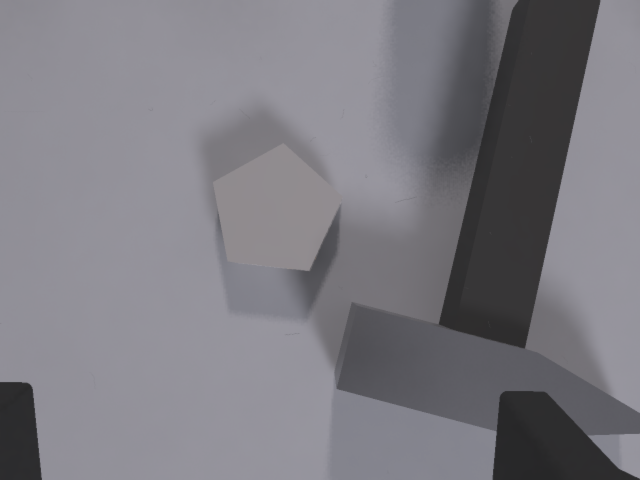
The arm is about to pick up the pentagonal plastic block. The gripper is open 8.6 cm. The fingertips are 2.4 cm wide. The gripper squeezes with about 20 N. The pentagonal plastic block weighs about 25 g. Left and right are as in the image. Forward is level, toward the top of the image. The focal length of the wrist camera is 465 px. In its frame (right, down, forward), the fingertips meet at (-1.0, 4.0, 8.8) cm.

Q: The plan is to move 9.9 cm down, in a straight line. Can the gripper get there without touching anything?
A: No.

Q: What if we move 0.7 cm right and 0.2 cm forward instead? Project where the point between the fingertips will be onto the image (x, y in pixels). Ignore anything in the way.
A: (304, 438)

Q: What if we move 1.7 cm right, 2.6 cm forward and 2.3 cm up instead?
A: (369, 324)

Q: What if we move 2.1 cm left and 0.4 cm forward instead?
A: (156, 427)

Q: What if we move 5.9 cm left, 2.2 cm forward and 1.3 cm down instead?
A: (7, 327)

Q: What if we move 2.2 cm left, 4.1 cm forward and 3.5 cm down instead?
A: (203, 246)

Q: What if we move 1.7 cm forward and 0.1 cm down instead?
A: (267, 358)

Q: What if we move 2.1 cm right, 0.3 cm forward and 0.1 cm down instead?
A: (375, 430)
